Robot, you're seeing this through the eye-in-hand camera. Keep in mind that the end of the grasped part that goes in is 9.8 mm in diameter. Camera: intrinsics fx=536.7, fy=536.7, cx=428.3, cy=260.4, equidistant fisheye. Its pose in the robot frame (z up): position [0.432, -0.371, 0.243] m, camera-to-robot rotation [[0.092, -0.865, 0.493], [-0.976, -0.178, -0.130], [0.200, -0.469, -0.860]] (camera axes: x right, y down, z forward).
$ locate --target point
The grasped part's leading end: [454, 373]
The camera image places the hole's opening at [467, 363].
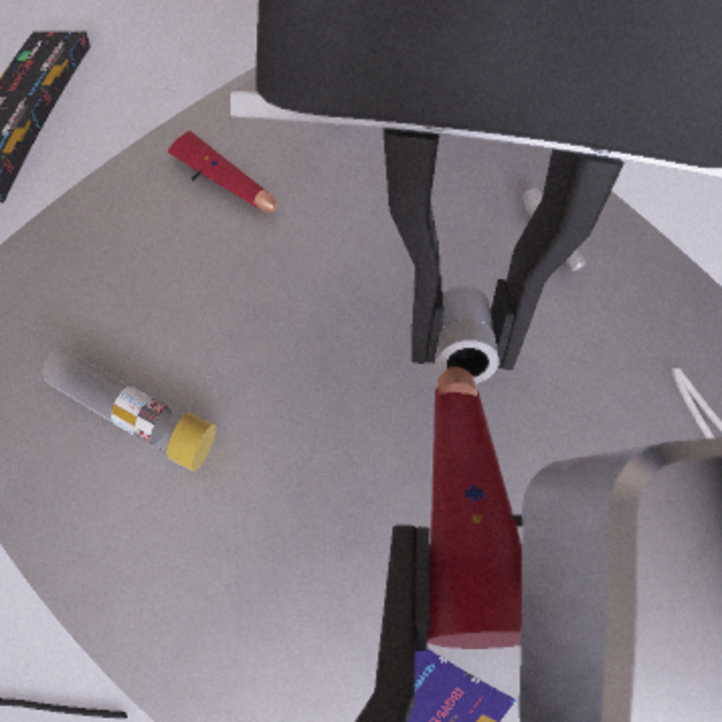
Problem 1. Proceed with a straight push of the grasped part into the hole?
Not yet. Tilt the grasped part's rear end 2° left and 9° to the far side, pivoting on its leading end. Move the grasped part 3.7 mm right and 1.6 mm to the near side. Then slide it straight in.
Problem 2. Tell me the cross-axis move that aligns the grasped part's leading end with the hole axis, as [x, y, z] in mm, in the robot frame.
[1.3, -3.0, 2.4]
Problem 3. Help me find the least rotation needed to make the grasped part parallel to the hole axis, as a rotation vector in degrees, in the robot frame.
[0, -9, 1]
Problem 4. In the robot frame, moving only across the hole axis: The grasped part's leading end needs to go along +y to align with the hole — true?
No
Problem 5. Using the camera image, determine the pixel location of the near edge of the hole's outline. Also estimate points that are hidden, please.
[466, 348]
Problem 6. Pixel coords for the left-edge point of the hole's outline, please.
[447, 365]
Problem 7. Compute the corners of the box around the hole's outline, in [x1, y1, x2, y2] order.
[447, 348, 488, 377]
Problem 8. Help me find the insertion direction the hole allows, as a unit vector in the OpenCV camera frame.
[-0.01, -0.54, 0.84]
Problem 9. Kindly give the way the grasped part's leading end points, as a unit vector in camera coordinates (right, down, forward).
[-0.04, -0.41, 0.91]
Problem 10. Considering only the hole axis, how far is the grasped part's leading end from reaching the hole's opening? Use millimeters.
1.8 mm
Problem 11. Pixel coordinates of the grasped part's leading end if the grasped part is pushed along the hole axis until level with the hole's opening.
[454, 369]
